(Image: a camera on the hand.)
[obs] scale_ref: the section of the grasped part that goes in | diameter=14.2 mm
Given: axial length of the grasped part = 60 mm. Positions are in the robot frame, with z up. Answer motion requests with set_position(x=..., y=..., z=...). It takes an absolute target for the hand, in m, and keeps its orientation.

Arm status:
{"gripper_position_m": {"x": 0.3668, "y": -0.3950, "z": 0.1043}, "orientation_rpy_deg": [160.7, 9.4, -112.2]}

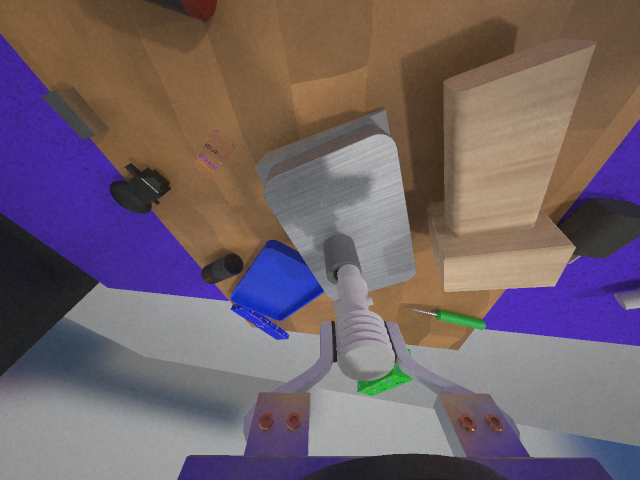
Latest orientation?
[160.7, 9.4, -112.2]

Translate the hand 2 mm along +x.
set_position(x=0.3688, y=-0.3950, z=0.1043)
